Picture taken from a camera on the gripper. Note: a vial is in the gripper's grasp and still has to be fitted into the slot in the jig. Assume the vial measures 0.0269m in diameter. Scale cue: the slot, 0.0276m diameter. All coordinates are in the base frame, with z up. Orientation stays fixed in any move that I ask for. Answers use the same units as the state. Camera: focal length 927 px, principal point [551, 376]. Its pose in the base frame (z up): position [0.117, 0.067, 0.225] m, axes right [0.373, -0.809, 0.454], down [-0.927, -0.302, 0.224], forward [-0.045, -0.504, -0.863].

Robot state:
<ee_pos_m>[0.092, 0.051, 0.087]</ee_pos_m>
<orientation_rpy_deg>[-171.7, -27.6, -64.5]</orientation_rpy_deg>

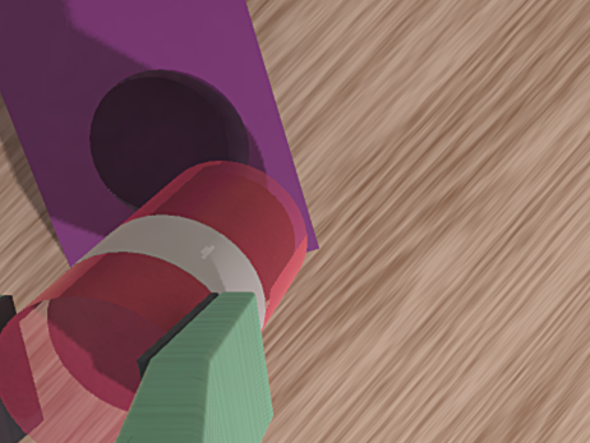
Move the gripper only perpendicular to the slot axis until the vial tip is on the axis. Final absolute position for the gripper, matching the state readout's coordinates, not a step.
[0.102, 0.065, 0.087]

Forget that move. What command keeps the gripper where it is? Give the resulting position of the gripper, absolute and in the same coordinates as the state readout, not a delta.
[0.092, 0.051, 0.087]
